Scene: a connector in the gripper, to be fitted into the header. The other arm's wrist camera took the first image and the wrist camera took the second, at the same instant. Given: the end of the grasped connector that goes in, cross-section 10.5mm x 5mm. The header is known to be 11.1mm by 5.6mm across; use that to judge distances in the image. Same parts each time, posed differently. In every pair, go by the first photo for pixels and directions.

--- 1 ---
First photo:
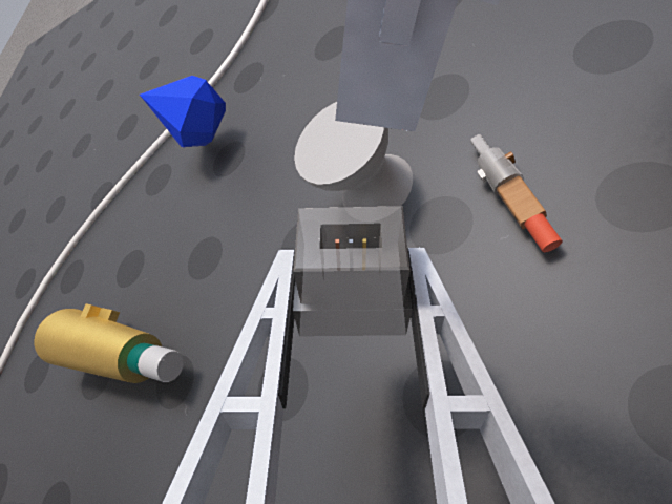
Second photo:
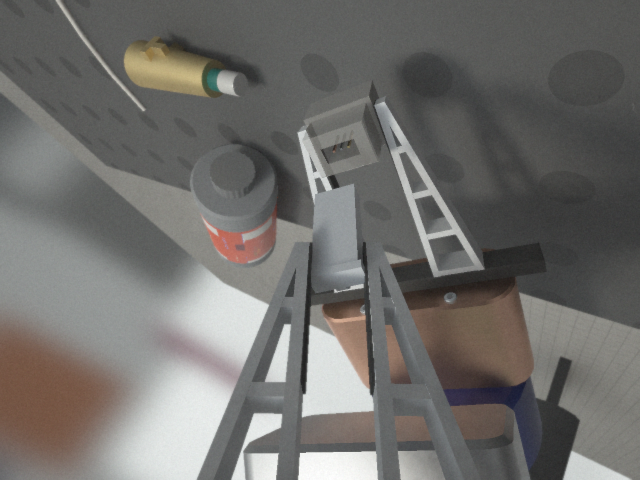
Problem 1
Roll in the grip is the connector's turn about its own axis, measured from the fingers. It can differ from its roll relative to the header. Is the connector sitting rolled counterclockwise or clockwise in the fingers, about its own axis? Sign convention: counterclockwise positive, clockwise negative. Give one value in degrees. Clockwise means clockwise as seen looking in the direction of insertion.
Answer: 19
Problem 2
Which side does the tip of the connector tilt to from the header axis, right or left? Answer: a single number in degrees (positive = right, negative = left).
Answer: -7
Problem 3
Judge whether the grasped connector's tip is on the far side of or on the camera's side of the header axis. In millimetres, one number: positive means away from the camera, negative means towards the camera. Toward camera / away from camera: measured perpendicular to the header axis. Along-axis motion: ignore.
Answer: 1.5
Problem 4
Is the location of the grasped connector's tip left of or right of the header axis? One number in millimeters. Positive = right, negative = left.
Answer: 3.6
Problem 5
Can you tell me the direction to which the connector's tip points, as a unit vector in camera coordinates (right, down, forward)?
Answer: [-0.08, 0.50, 0.86]

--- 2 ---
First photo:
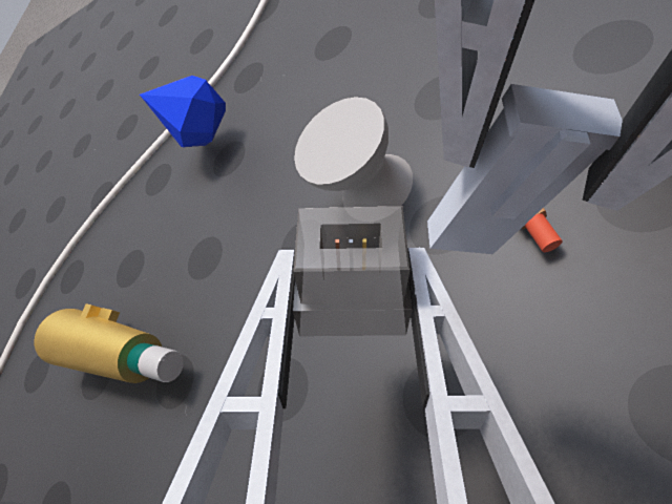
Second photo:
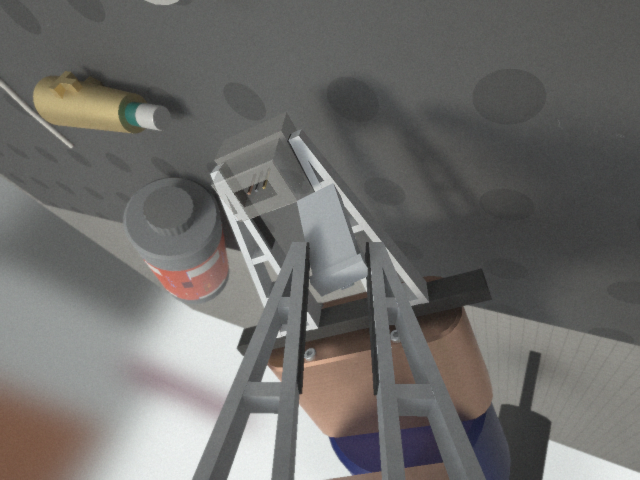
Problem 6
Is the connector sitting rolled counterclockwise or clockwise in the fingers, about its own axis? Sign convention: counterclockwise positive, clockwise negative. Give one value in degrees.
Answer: 24
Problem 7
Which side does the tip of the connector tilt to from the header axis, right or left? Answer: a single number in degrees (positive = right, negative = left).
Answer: -13
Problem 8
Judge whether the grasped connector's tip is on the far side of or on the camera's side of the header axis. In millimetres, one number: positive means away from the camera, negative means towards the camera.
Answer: -1.4
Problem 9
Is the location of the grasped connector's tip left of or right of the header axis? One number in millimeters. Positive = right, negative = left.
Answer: 18.2
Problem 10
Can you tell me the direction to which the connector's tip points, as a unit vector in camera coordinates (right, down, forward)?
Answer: [-0.16, 0.45, 0.88]

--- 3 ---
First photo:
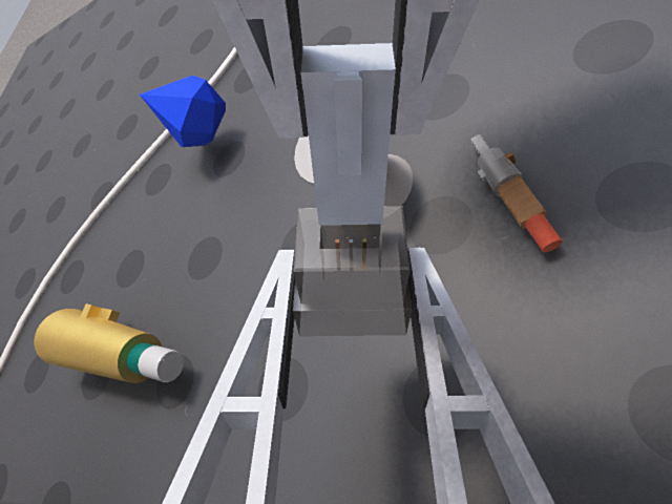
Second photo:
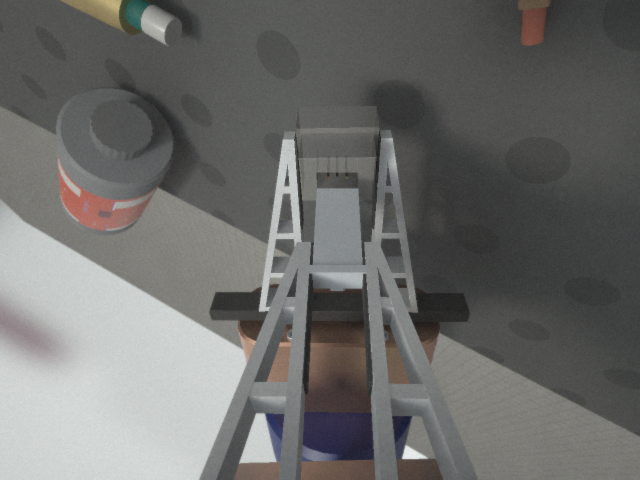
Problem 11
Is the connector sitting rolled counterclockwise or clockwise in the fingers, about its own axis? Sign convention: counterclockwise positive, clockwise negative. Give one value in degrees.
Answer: 0
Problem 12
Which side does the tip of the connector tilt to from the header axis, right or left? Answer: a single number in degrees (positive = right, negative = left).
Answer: 0
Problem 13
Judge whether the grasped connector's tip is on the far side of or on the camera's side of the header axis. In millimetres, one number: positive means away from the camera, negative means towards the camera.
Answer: 0.0
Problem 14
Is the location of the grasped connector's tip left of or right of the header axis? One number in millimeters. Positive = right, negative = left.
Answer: 0.0
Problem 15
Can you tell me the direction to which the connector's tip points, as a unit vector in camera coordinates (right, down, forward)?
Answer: [0.04, 0.58, 0.82]
